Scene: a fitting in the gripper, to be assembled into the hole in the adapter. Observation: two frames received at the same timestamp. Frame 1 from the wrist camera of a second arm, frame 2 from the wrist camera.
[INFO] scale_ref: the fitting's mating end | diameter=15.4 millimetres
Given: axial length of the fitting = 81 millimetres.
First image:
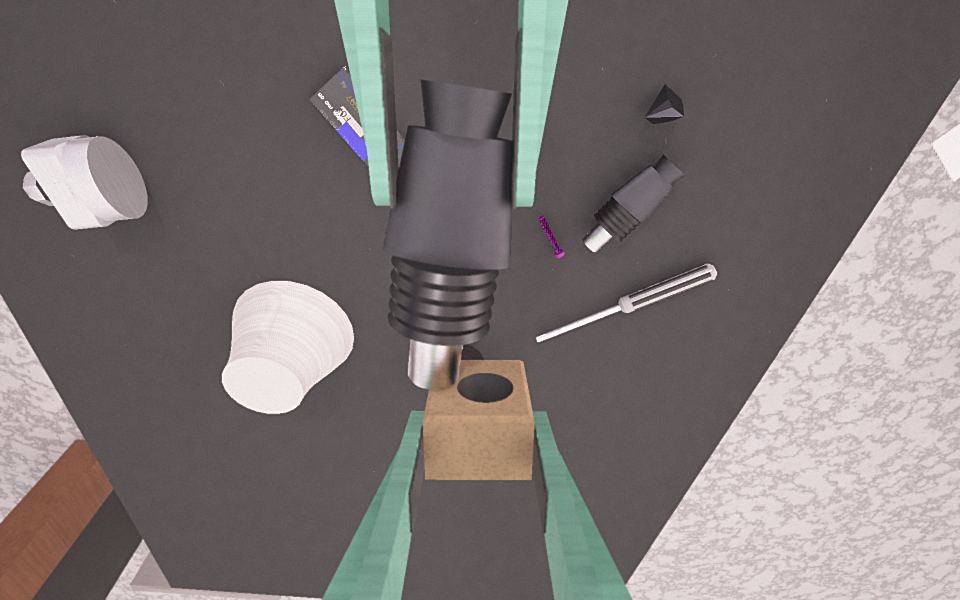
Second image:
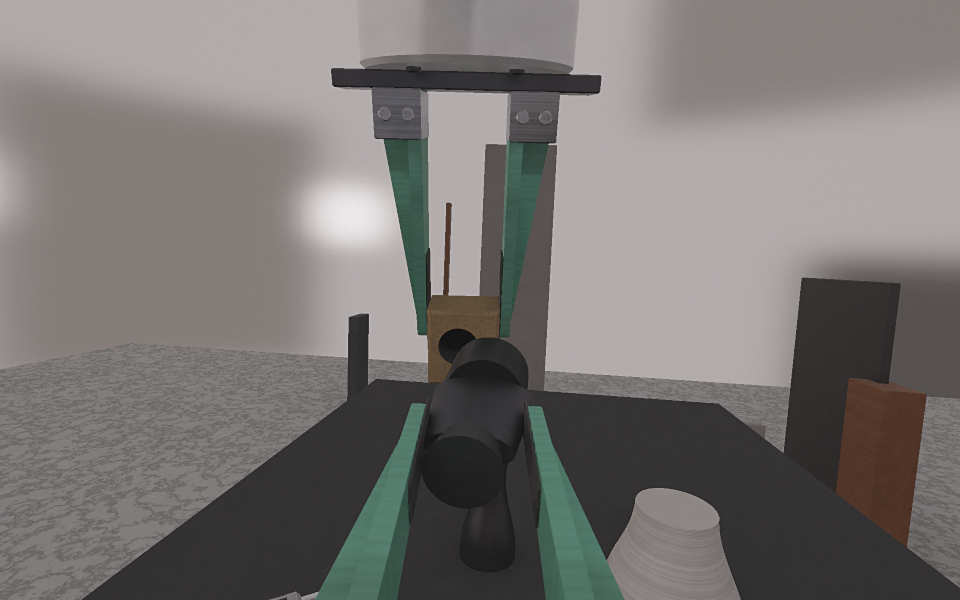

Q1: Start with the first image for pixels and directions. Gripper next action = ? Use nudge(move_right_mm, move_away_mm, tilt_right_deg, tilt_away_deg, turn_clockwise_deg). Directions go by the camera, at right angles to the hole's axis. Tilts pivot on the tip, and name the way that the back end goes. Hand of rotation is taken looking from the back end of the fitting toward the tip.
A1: nudge(15.9, -2.4, -8, 4, 0)
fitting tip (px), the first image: (432, 375)
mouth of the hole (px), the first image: (485, 386)
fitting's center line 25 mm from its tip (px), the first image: (441, 301)
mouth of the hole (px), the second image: (458, 347)
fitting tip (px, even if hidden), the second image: (495, 354)
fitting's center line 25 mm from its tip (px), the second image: (488, 379)
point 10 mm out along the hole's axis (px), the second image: (457, 357)
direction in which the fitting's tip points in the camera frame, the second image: [0.14, -0.26, 0.96]
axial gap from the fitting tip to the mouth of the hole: 3 mm
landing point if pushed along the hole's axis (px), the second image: (495, 351)
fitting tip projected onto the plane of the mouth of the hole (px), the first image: (433, 383)
